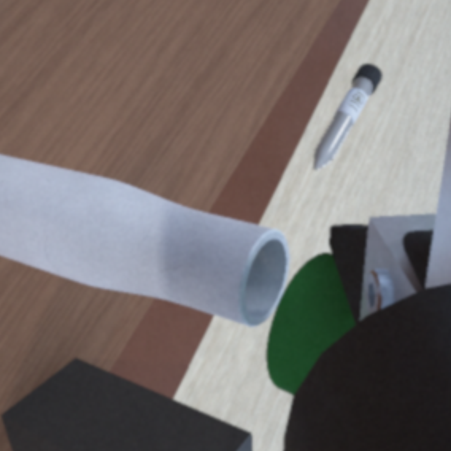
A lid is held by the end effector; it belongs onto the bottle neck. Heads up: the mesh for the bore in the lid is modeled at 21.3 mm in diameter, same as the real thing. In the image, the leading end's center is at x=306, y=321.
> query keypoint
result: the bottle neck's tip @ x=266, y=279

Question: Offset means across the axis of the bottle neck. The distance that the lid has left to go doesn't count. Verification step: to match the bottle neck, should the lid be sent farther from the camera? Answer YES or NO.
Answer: YES

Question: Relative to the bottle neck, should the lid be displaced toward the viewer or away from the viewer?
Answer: Away from the viewer

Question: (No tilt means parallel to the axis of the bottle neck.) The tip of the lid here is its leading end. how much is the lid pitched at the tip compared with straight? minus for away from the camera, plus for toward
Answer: -4°

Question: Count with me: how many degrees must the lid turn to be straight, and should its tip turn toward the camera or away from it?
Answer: 4 degrees, toward the camera.

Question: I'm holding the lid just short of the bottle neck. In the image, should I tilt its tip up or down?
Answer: Down

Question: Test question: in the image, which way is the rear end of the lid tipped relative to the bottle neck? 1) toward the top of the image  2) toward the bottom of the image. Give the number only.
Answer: 2
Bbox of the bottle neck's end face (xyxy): [240, 230, 290, 327]
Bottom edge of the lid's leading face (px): x=282, y=389
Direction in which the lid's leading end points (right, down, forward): [-0.78, -0.29, 0.56]
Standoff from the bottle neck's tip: 11.6 mm
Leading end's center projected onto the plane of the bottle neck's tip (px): x=251, y=304
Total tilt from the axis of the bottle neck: 5°
